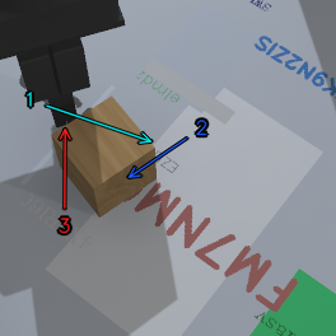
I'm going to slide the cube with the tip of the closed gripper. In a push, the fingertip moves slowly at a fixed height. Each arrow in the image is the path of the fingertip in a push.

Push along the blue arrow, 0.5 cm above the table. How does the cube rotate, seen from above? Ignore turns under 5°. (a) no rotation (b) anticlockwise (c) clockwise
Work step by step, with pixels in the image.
The push goes from [186, 138] to [129, 177].
In the image, it goes mostly left.
The center of mass is at [105, 157]. Projected to the push's height, it's at [107, 169].
The push's line passes below the center of mass.
Pushing left, below the center of mass, turns it clockwise.
Answer: c
